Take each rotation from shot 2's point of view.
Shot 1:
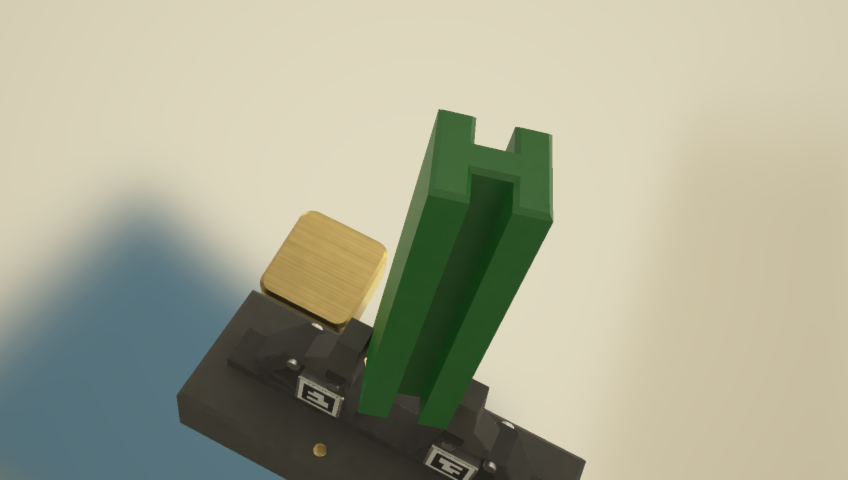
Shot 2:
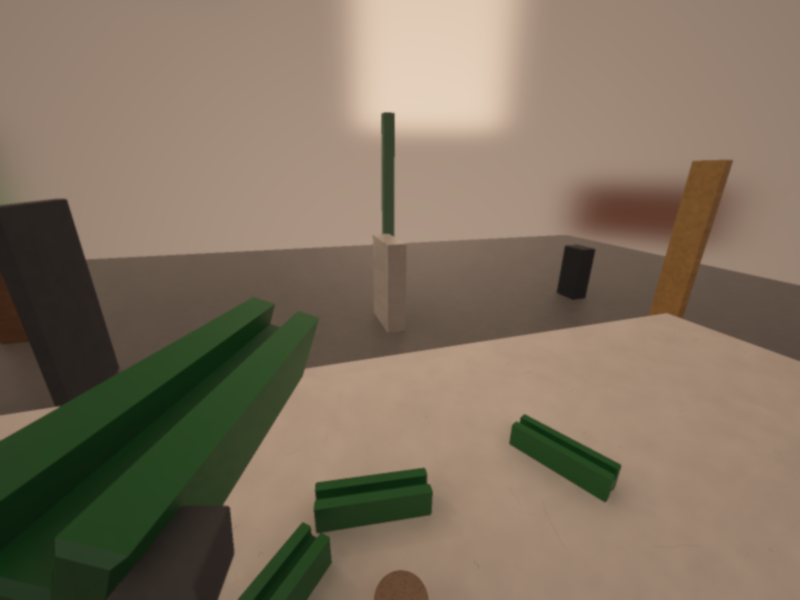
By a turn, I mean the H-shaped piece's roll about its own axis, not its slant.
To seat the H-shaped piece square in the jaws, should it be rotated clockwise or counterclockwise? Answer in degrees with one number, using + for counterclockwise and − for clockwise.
18
